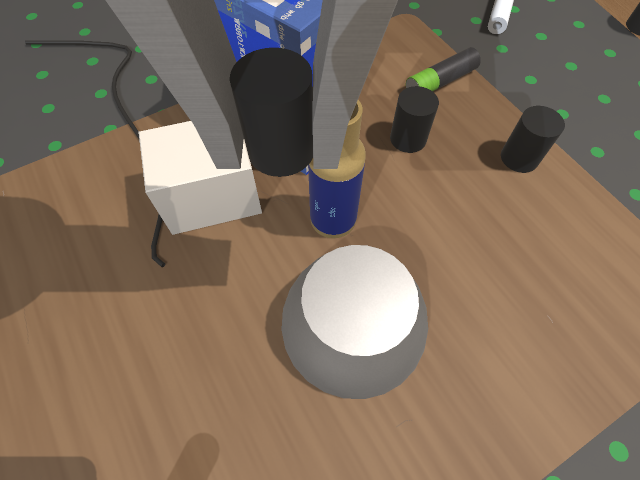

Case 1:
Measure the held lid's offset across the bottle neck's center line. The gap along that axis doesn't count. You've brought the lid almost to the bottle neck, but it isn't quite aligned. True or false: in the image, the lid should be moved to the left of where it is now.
False

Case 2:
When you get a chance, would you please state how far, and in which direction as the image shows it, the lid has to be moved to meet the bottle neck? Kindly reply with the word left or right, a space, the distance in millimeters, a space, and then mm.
right 20.4 mm

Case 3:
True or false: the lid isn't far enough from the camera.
True
